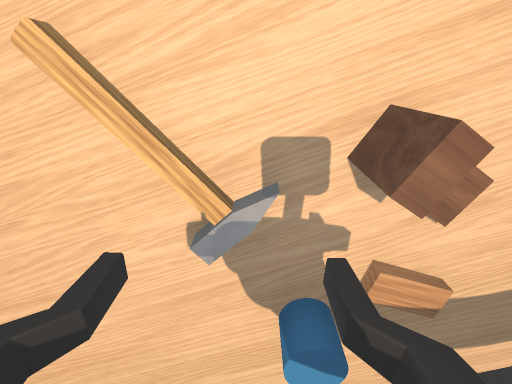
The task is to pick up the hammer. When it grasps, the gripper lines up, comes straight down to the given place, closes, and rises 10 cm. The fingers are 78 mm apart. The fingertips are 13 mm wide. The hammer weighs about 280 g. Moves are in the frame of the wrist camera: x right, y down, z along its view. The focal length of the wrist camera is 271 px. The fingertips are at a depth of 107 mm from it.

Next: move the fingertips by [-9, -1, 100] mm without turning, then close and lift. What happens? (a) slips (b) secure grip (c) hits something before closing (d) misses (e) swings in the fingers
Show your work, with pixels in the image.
Open fingertips: [176, 228] and [279, 231]
Their height above the table: 24 mm
Way in: clear.
Between the pads: nothing. They close 3 mm short of it.
Answer: d

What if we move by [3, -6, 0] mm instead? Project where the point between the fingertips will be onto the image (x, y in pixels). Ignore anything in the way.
[234, 253]

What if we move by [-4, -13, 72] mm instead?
[232, 218]

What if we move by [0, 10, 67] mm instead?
[236, 255]

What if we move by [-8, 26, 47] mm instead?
[221, 290]

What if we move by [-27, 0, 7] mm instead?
[163, 264]

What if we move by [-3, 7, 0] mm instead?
[218, 287]

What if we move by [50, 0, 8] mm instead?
[346, 263]
